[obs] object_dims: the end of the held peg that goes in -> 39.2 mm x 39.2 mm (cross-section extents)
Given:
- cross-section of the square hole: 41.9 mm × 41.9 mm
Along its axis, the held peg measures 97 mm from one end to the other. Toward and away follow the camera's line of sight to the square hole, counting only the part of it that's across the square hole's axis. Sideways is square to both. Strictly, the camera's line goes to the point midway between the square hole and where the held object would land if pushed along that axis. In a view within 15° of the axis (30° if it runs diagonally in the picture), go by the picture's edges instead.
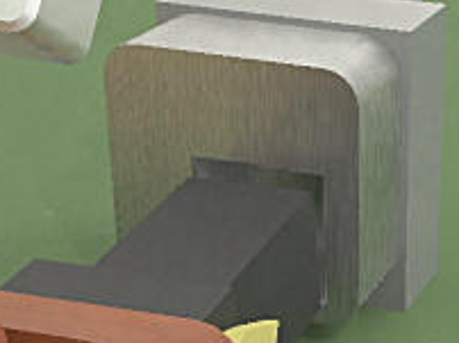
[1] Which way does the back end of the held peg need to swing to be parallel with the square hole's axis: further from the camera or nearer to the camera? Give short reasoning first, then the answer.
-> If it were straight, the held peg would be seen about 34° from end-on
It's seen about 39° from end-on
Its back end leans 39 - 34 = 5° further from the camera, so its tip points nearer to the camera
Final answer: nearer
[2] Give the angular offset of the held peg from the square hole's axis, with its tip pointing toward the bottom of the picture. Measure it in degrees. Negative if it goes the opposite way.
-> -3
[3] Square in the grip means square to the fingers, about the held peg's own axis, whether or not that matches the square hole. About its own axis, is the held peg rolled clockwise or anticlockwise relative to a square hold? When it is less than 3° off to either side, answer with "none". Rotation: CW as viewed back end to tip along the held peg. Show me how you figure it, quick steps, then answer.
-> Across its tip, its midline runs from (202, 233) to (314, 248)
Square in the fingers, that would run from (202, 233) to (314, 248)
So it's rolled about 0°
Final answer: none
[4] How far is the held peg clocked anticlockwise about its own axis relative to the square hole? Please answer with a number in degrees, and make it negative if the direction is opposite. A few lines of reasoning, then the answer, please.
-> Across its tip, its midline runs from (202, 233) to (314, 248)
Matched to the square hole, that would run from (201, 231) to (314, 250)
So it's rolled about 2° anticlockwise
Final answer: 2
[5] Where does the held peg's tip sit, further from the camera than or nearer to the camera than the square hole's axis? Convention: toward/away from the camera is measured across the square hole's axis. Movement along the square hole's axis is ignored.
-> nearer
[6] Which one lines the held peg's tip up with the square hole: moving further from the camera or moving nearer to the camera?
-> further
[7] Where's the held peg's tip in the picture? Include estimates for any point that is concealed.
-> (257, 240)
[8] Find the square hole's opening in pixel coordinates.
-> (259, 230)
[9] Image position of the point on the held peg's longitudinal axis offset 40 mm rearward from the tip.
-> (196, 308)
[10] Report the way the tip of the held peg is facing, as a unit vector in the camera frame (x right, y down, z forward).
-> [0.28, -0.48, 0.83]
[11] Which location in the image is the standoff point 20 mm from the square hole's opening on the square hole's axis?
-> (230, 256)
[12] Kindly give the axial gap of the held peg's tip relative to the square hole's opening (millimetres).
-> 8.7 mm
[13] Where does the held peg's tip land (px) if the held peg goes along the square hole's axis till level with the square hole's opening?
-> (269, 229)
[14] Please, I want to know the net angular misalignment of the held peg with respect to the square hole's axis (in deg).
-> 5°
